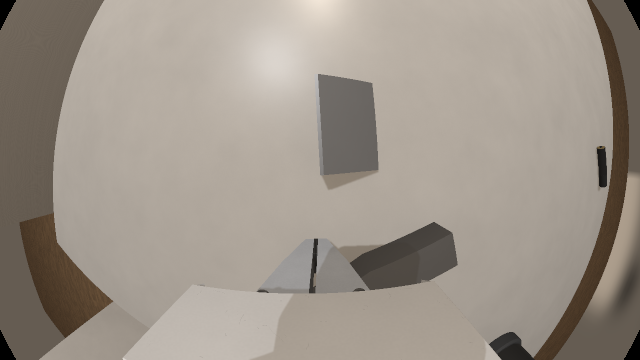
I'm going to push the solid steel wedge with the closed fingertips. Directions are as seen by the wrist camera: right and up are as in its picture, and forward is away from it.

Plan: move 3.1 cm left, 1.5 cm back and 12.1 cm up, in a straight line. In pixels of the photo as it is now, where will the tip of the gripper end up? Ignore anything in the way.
[269, 67]

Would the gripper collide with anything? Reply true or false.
false

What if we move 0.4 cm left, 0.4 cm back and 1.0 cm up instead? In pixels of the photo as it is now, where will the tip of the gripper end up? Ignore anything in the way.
[309, 235]
